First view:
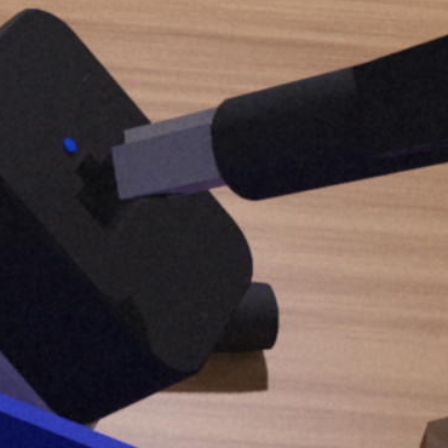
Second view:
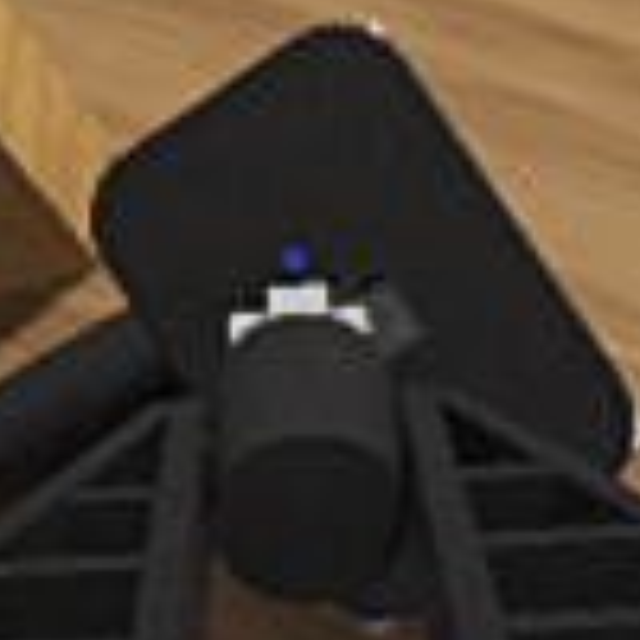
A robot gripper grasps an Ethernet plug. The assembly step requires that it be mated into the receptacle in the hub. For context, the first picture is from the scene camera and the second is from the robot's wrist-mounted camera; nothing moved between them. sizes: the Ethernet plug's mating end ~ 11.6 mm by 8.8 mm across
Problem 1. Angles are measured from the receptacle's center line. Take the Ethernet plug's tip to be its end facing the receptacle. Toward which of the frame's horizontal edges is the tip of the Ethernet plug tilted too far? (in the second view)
Toward the top edge
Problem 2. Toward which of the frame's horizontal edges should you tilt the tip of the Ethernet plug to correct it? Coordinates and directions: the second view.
Toward the bottom edge
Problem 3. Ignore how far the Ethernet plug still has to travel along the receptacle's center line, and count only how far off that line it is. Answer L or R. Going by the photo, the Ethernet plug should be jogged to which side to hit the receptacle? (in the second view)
R
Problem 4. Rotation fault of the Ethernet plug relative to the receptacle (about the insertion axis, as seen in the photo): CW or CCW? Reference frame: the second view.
CW
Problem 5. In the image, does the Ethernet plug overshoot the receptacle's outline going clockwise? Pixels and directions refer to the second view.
Yes.
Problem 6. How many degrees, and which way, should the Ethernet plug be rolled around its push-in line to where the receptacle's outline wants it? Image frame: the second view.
31° counterclockwise.
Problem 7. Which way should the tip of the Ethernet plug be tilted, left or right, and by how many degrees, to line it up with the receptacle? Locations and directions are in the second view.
Right, 6 degrees
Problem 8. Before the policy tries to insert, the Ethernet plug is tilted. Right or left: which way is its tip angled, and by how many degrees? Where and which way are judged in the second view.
Left, 6 degrees
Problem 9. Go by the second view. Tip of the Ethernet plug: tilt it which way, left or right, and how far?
6° to the right
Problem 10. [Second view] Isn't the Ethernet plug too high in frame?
No
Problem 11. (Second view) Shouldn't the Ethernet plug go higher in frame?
Yes
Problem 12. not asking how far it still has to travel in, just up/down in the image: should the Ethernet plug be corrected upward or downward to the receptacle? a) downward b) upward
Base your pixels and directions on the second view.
b
